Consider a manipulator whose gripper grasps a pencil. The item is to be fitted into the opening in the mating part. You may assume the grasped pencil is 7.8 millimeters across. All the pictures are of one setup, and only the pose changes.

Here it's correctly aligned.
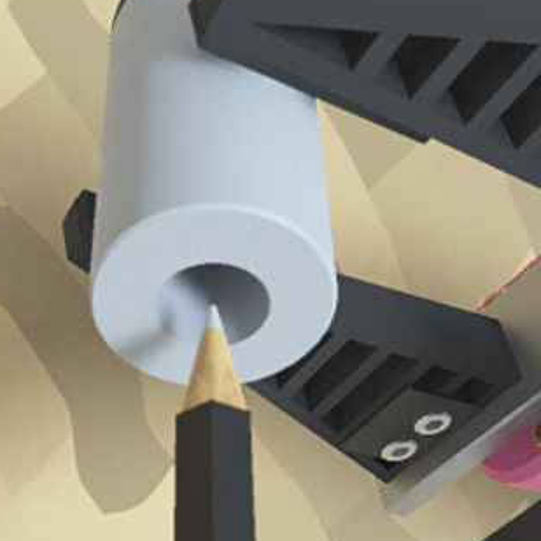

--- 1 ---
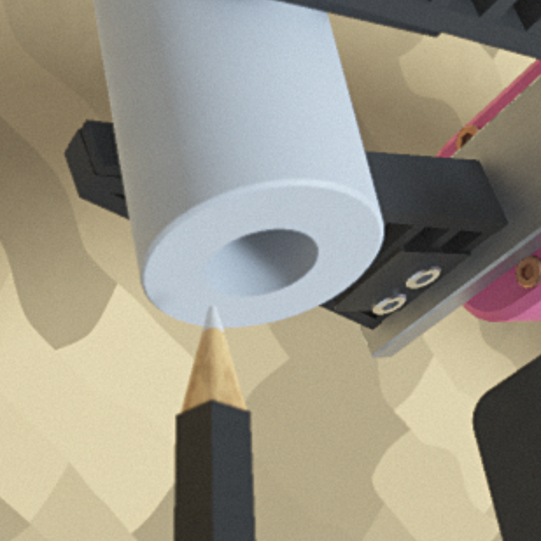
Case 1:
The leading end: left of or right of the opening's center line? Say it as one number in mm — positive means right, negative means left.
-5.7
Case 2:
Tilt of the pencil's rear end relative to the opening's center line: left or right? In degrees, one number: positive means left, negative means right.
7
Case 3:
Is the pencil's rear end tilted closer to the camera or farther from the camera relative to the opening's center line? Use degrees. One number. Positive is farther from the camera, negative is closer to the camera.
-16

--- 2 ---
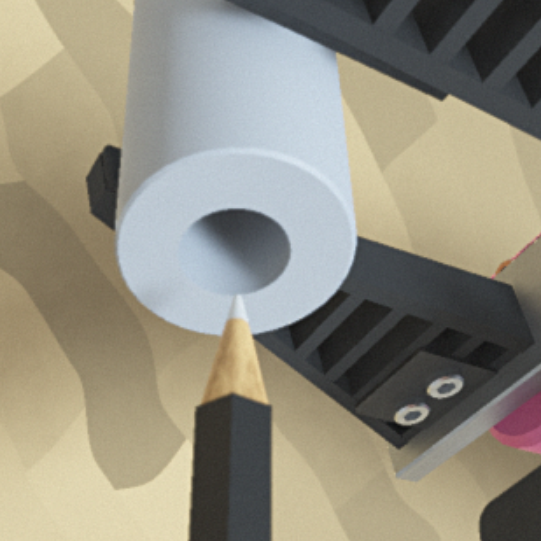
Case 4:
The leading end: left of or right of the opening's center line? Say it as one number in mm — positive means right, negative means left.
0.3
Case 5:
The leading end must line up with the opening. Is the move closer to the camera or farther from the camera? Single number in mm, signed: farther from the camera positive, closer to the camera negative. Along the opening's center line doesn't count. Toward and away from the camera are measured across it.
0.6
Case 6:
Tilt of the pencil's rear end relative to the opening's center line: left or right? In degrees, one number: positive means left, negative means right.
2
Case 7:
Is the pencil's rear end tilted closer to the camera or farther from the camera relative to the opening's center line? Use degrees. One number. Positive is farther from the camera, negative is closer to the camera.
1

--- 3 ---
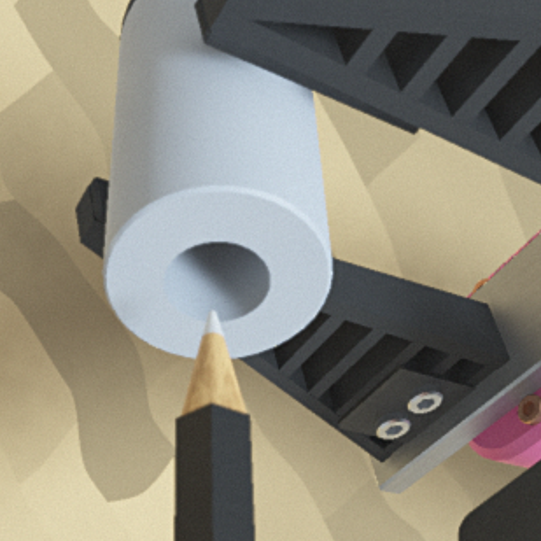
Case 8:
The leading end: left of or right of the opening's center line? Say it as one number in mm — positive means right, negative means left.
-0.5
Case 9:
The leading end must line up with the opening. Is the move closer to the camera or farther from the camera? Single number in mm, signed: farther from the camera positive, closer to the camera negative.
3.6
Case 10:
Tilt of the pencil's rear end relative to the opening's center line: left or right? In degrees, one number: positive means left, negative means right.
0
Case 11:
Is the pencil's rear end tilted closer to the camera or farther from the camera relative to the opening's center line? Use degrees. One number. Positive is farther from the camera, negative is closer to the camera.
-1

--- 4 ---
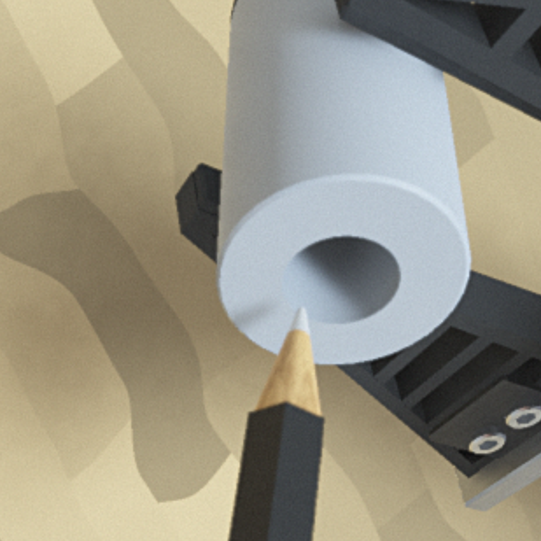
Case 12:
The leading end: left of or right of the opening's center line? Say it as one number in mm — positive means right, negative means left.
-3.9
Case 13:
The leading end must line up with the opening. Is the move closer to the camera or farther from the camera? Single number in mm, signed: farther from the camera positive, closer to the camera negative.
-0.8
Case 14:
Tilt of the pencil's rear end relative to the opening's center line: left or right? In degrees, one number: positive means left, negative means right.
6

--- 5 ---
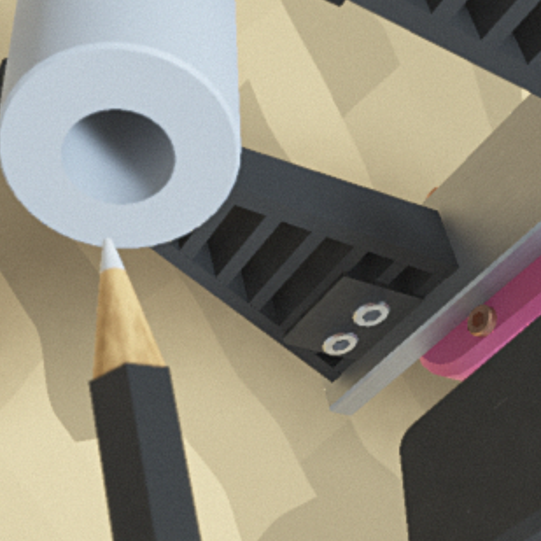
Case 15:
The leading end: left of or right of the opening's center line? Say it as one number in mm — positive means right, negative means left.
-0.6
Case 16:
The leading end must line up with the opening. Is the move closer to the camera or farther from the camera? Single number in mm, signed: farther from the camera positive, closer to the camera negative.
3.7
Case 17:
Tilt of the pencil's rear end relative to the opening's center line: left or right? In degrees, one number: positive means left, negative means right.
-11
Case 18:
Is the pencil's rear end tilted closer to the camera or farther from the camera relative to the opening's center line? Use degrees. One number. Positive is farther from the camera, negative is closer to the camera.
8

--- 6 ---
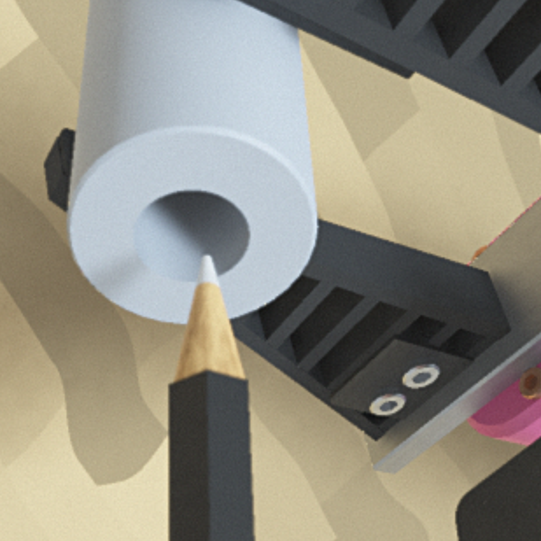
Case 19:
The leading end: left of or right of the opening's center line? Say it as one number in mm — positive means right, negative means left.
1.5
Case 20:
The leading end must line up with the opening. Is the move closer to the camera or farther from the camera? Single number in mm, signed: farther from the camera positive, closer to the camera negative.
2.7
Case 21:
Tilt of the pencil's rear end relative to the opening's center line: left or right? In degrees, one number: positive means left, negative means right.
-1
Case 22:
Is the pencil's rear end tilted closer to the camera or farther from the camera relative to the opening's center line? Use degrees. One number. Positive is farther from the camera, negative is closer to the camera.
7

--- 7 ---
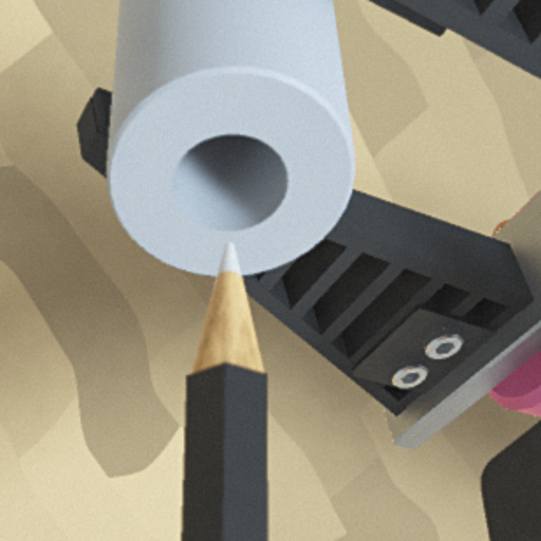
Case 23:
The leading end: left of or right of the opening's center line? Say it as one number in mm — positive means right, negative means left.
-0.2
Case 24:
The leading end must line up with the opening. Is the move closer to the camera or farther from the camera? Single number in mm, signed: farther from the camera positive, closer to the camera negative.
2.3
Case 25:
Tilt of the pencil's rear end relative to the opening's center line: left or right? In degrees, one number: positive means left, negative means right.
2
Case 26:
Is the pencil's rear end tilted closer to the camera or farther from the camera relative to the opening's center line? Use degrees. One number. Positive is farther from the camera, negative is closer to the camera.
9
